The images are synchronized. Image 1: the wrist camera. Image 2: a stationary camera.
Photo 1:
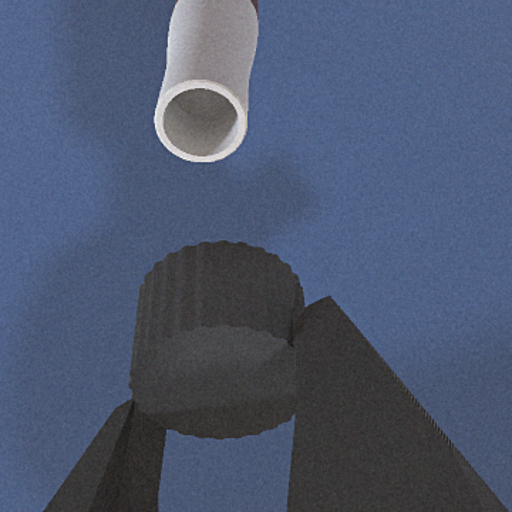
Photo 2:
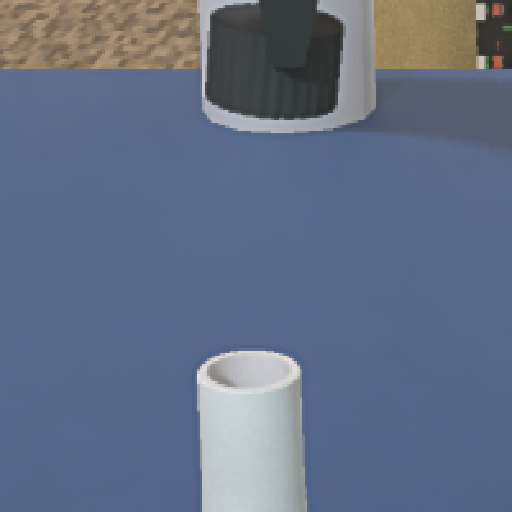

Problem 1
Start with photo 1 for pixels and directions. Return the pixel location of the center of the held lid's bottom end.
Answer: (221, 301)
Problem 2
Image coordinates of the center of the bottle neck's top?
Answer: (200, 123)
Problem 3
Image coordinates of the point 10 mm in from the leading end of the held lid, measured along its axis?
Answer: (221, 365)
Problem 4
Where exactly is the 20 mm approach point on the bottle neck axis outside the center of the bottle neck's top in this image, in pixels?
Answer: (192, 183)
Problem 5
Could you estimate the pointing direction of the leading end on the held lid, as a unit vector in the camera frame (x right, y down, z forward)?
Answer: [-0.02, -0.61, 0.80]
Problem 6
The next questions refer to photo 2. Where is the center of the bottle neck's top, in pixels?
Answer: (248, 370)
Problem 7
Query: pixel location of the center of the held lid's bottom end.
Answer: (270, 99)
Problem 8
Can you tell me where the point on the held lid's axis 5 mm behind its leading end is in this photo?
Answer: (273, 68)
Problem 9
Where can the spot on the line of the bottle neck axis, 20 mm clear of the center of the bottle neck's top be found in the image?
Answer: (244, 251)
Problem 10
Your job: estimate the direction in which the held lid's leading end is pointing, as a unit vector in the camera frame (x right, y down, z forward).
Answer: [-0.08, 0.97, 0.23]
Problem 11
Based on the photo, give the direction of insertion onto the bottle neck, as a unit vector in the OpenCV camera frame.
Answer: [0.04, 0.98, 0.21]
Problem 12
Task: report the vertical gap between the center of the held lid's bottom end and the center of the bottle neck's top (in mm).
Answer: 43.9 mm
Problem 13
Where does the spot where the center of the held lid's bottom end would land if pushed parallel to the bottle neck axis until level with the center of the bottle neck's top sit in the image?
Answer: (280, 361)
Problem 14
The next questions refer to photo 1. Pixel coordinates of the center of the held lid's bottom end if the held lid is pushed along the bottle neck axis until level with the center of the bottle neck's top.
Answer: (231, 136)
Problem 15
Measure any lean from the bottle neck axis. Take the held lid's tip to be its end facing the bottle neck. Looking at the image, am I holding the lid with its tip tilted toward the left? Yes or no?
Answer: Yes
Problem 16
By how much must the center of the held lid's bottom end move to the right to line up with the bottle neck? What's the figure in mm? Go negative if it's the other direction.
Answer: -5.6
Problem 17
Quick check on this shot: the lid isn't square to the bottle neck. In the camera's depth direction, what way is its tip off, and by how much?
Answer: Toward the camera, 6.0°
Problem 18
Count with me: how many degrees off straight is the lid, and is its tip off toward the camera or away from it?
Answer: 6.0 degrees, toward the camera.
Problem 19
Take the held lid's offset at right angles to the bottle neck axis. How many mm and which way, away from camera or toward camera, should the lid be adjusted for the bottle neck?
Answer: 2.0 mm toward the camera.
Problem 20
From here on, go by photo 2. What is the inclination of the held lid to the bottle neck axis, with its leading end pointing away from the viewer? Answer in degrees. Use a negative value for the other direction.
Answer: 1.5
